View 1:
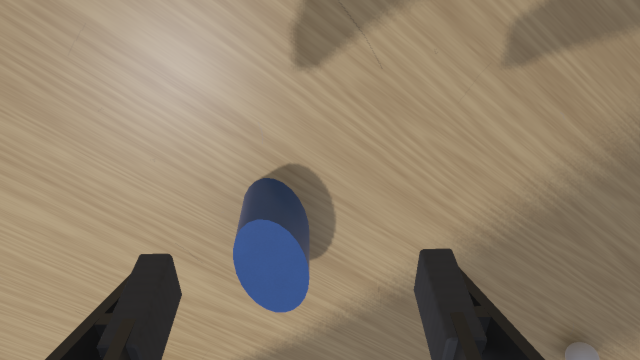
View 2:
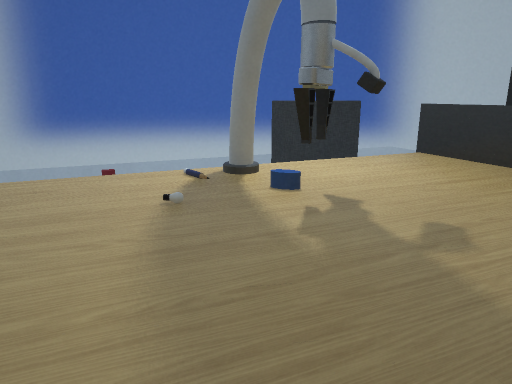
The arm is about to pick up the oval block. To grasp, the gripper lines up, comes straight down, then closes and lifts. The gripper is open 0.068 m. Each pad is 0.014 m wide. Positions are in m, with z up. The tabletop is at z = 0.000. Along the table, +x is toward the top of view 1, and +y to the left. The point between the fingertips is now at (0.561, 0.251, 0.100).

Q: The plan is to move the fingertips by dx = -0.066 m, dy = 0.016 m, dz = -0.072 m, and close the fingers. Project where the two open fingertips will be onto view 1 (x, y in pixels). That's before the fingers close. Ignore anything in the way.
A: (205, 263) and (340, 261)

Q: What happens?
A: It's held firmly, and lifts cleanly.

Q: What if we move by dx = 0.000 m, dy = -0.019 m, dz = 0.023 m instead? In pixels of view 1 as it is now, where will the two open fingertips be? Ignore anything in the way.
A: (231, 344) and (512, 339)
